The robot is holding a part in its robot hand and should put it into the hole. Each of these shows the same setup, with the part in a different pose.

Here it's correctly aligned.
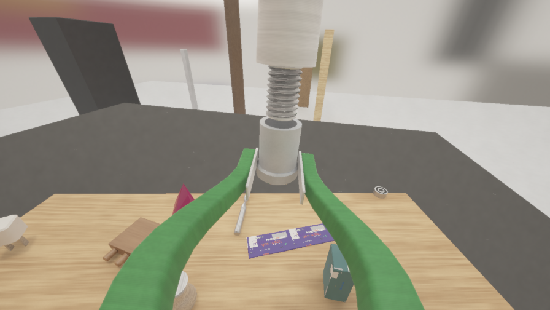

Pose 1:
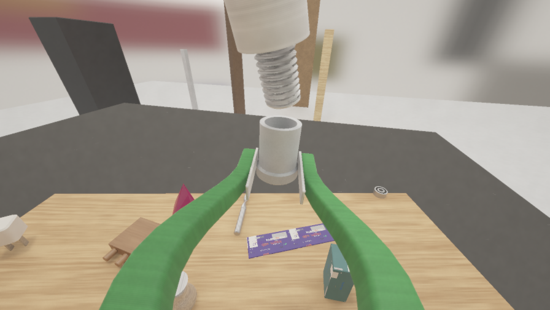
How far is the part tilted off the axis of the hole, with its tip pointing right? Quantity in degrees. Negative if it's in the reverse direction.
14

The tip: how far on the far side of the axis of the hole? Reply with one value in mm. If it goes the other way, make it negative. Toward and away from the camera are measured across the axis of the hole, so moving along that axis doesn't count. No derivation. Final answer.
-7.2

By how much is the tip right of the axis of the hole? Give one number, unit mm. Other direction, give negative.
0.2

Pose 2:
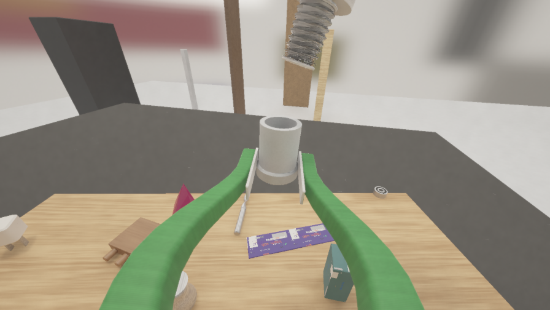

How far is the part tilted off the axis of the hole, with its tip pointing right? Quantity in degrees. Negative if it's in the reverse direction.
-14

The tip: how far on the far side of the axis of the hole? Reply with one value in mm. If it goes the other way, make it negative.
2.2

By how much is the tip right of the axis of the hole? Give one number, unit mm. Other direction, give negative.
5.3

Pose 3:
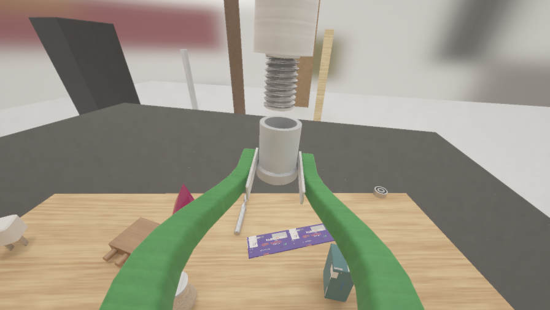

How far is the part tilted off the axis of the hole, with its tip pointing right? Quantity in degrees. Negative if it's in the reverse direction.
0

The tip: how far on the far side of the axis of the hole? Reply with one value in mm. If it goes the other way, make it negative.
2.6

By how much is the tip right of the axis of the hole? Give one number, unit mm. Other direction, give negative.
-1.6

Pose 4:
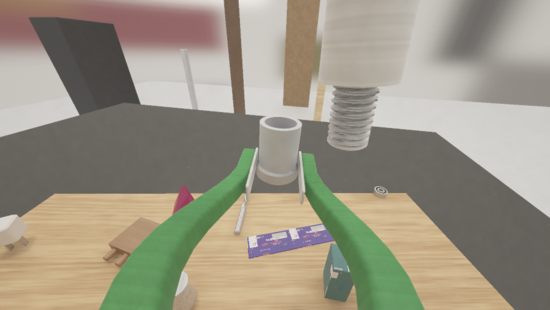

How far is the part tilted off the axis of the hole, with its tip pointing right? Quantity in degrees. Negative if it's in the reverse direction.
6

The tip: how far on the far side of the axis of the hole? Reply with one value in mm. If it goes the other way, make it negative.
-16.1

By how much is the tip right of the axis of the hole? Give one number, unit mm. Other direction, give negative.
30.4

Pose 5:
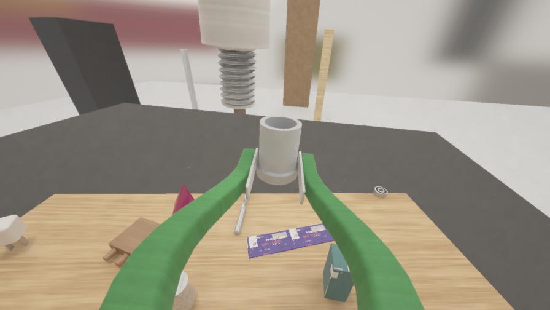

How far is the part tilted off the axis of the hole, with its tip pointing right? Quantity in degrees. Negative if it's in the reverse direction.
-1

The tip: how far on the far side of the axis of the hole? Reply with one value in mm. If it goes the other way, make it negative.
-2.7

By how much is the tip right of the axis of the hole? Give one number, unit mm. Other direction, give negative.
-20.6

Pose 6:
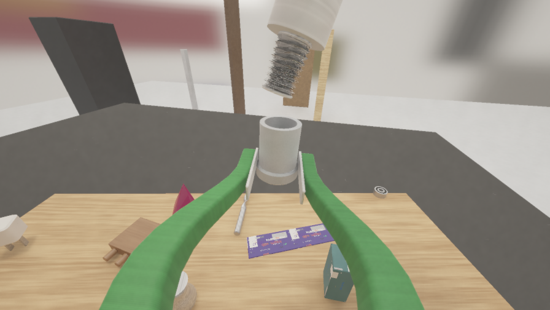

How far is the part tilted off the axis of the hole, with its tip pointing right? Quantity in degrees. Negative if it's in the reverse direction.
-16

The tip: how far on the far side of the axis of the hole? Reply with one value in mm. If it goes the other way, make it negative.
0.1

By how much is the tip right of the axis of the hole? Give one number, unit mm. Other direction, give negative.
-3.1

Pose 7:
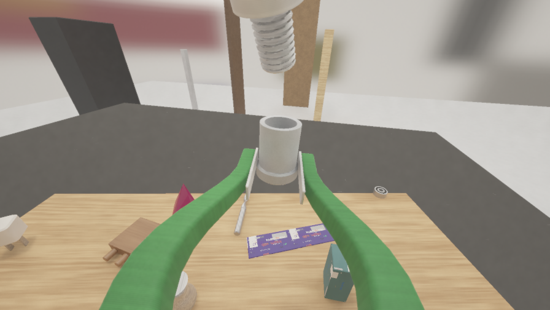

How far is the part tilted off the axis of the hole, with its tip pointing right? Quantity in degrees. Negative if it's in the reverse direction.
11

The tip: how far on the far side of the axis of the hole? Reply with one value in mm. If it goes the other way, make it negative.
3.0

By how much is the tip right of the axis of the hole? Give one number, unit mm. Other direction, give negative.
-3.2
